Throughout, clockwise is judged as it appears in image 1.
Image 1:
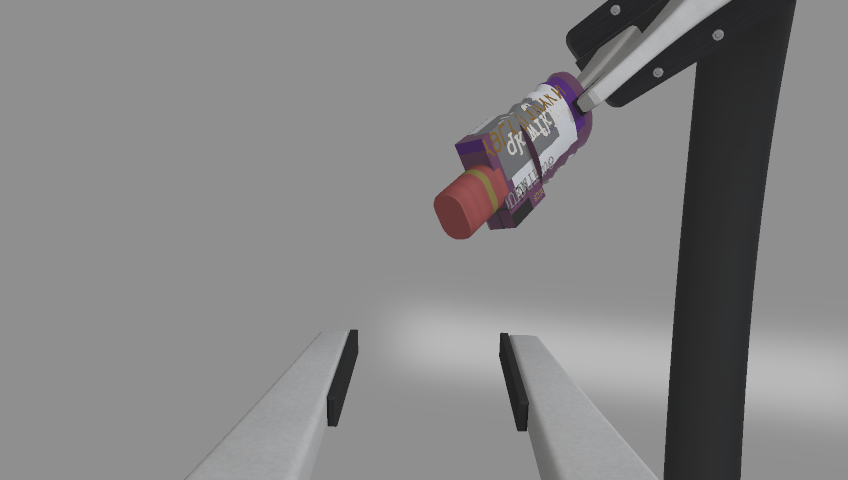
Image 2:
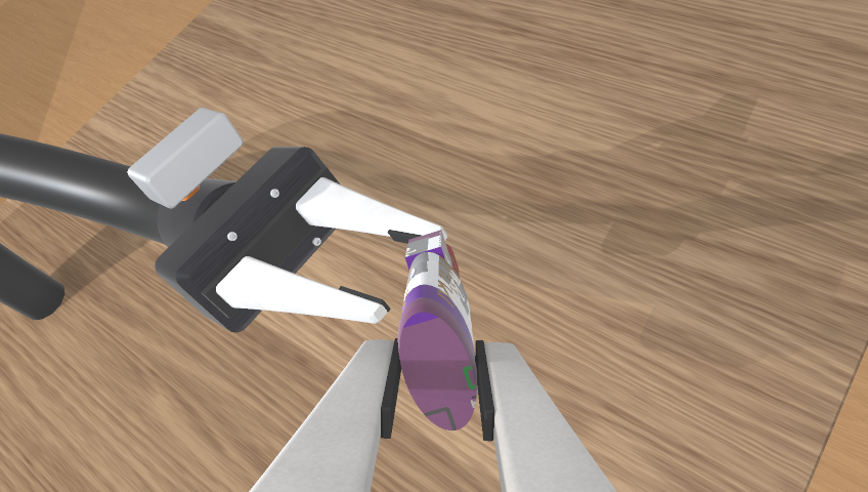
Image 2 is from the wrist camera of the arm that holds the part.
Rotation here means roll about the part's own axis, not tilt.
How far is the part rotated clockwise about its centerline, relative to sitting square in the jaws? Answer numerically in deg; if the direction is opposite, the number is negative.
19
